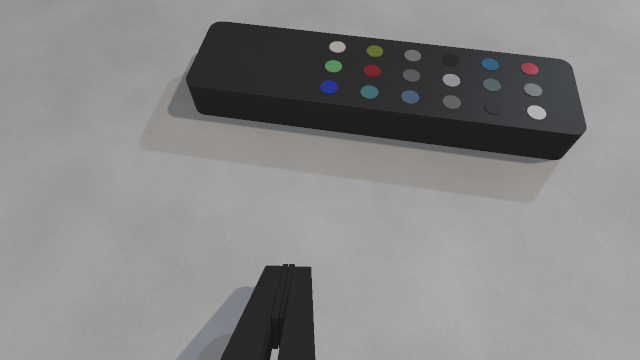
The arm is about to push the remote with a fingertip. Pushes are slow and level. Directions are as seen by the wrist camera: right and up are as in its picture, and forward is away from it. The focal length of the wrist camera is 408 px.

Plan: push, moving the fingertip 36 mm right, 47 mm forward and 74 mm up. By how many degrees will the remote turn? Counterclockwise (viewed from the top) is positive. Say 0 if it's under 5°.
0

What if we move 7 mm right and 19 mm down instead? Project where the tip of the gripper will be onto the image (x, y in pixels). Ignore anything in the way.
[311, 339]

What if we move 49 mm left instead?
[131, 277]
